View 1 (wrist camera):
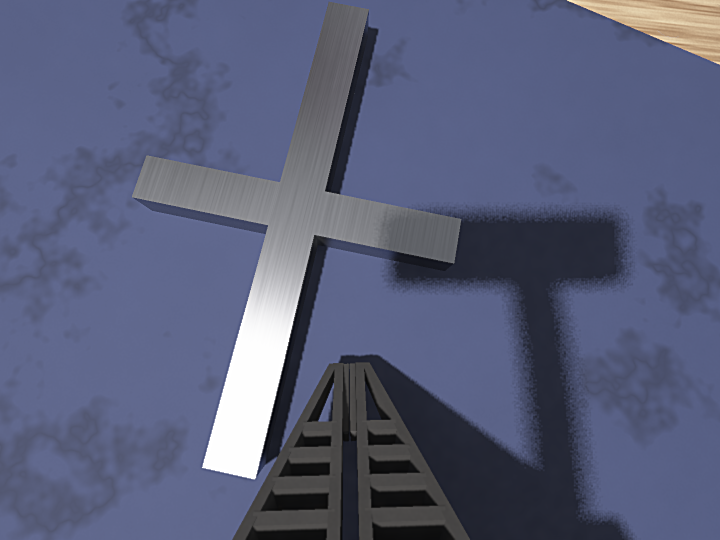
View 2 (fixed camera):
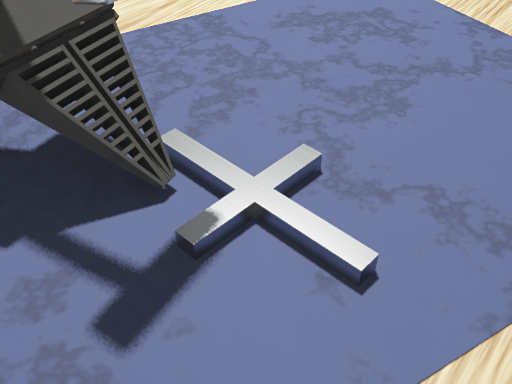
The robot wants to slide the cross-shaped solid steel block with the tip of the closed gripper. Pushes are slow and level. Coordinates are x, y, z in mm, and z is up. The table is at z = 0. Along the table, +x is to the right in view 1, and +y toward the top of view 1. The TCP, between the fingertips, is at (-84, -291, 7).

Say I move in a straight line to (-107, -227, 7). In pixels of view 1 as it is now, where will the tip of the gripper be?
(283, 169)

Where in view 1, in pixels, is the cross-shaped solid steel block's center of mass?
(299, 214)

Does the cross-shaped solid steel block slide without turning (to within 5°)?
Yes.
